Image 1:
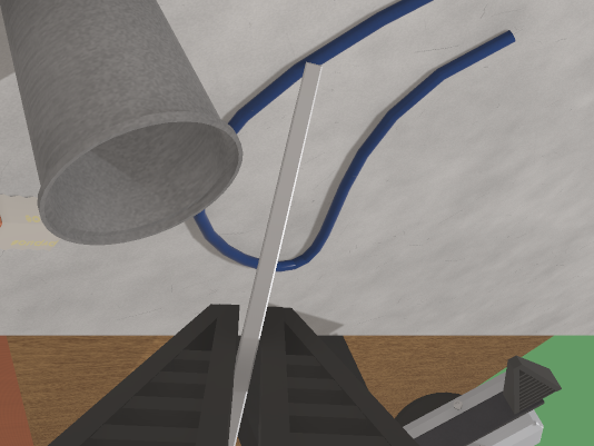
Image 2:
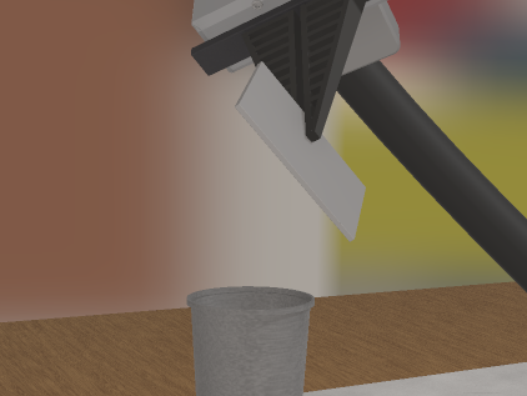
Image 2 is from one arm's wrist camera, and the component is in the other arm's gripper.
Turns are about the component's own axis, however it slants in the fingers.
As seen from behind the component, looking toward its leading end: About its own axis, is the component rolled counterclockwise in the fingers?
No

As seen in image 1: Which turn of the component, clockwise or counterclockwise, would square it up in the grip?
Counterclockwise

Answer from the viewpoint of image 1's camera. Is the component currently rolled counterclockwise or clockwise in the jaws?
Clockwise
